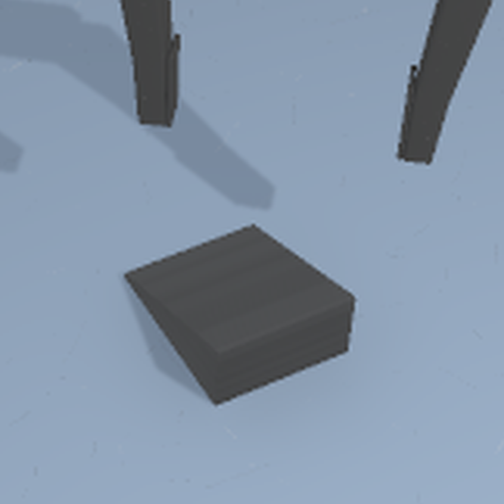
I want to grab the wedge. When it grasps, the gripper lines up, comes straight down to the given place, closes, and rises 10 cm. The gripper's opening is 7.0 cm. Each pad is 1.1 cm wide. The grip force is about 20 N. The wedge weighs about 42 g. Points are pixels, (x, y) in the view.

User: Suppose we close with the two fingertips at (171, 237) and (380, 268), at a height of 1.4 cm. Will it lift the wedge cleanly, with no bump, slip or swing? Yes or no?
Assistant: No
